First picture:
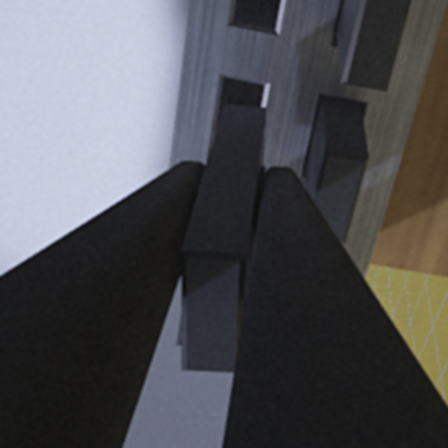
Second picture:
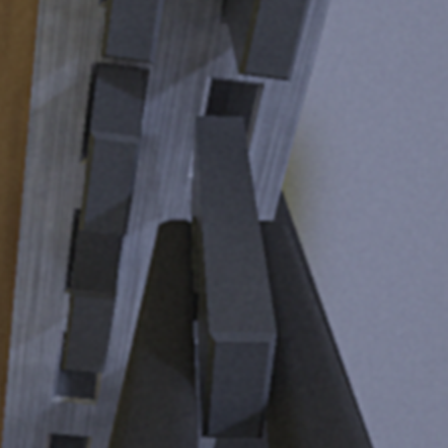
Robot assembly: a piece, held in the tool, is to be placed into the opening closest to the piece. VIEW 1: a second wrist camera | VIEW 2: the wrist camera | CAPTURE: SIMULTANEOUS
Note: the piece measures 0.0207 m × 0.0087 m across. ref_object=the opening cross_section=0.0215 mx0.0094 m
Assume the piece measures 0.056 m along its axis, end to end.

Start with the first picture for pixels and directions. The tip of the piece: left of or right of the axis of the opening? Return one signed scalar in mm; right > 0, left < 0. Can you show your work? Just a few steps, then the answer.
Leading end at (244, 149), opening at (237, 125)
Gap along the axis ≈ 11.6 mm
Pushed straight in, it lands at (249, 126)
Its miss has a component of 12.0 px right
Scale that way ≈ 4.4 px/mm
Offset = 12.0 / 4.4 = 2.7 mm
So: 2.7
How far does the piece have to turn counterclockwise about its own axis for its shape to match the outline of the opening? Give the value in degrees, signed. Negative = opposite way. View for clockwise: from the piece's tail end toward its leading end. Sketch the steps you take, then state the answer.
Across its leading end, its midline runs from (227, 148) to (260, 150)
Matched to the opening, that would run from (228, 146) to (260, 152)
So it's rolled about 7° counterclockwise
So: -7
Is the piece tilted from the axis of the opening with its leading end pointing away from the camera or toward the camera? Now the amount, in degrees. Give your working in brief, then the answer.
If it were straight, the piece would be seen about 28° from end-on
It's seen about 25° from end-on
Its tail end leans 28 - 25 = 3° toward the camera, so its leading end points away from the camera
So: away, 3°
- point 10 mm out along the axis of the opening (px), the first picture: (232, 144)
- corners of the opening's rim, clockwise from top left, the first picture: (223, 78), (265, 86), (249, 169), (210, 162)
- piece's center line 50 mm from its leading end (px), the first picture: (216, 292)
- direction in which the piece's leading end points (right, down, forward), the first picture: [-0.02, -0.40, 0.91]
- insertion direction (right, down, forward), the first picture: [-0.01, -0.44, 0.90]
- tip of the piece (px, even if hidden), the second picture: (215, 160)
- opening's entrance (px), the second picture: (225, 131)
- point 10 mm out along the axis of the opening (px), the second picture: (229, 157)
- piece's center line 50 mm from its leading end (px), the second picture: (234, 359)
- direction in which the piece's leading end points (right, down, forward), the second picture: [0.00, -0.54, 0.84]
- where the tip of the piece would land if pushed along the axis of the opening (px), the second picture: (211, 130)
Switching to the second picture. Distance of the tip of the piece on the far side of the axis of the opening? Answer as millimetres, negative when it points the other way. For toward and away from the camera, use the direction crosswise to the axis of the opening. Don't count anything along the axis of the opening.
-0.6
